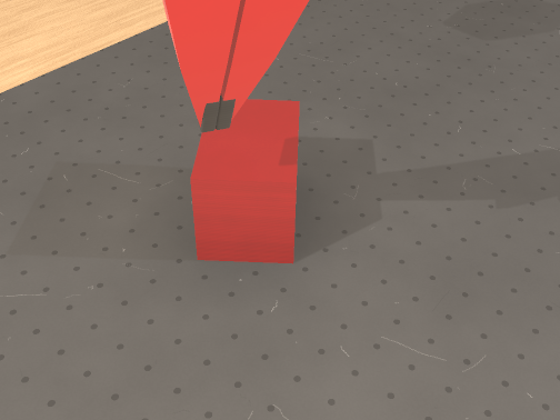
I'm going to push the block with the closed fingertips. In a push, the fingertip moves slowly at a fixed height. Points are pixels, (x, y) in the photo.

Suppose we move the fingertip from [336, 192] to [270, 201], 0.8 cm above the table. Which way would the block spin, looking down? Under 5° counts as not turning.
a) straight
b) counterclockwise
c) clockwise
a
